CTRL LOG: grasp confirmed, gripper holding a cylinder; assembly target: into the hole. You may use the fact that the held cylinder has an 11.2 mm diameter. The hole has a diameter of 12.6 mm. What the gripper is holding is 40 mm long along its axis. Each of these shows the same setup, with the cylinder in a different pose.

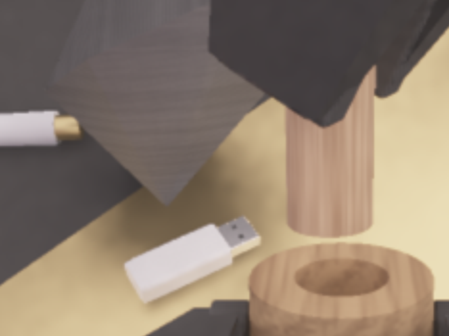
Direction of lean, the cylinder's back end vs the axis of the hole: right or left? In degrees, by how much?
0°
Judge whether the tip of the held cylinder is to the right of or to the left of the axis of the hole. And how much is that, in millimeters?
1.5 mm left

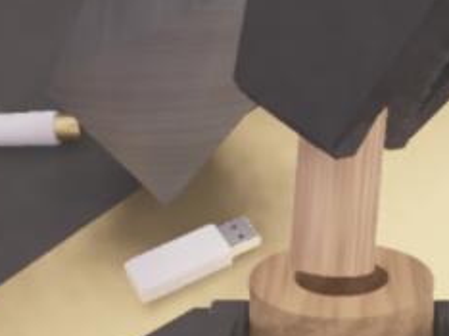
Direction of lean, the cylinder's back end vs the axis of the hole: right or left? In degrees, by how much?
4° right
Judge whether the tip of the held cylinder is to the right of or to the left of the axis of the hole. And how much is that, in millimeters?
1.3 mm left

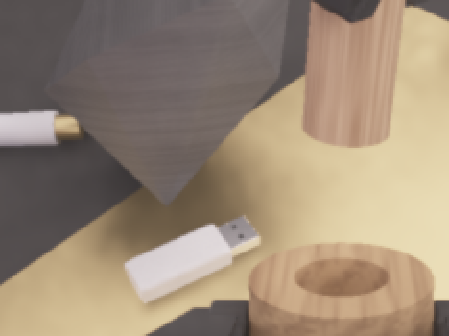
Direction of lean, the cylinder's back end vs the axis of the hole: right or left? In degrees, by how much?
5° right
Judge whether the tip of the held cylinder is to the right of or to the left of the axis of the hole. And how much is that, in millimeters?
0.5 mm right

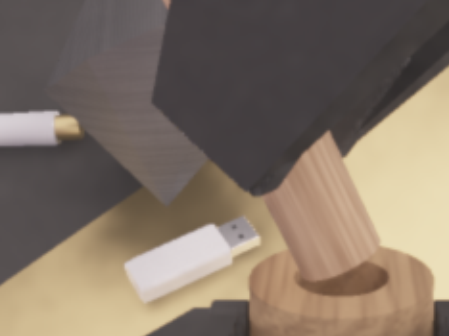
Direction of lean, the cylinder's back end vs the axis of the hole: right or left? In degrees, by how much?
25° left
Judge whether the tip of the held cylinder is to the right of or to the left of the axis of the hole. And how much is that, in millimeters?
0.0 mm

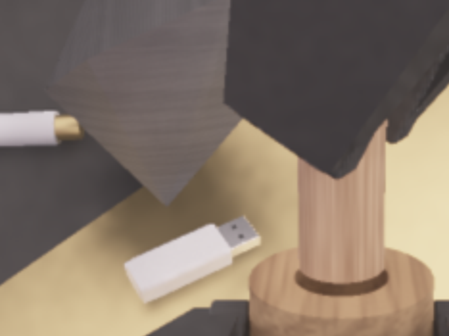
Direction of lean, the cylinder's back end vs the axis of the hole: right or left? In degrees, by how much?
0°
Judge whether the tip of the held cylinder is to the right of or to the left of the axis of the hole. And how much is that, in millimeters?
0.0 mm

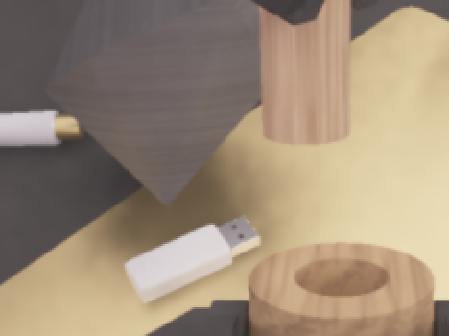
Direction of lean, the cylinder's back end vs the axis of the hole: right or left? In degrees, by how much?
0°
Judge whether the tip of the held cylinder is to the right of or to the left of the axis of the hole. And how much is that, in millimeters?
4.5 mm left

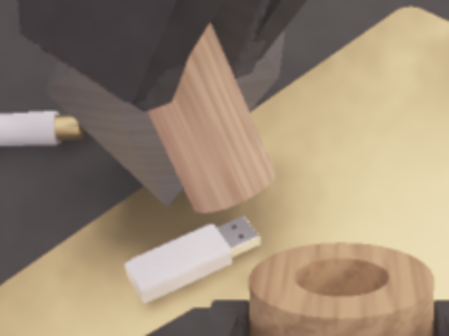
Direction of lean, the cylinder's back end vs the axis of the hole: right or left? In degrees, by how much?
21° left
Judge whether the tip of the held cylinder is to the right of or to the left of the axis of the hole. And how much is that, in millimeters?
13.6 mm left

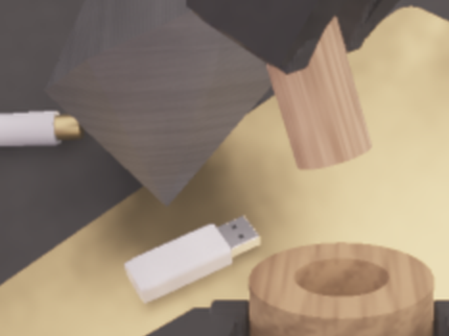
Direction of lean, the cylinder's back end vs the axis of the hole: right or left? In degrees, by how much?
16° left
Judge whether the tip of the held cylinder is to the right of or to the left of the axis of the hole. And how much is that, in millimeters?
0.9 mm left
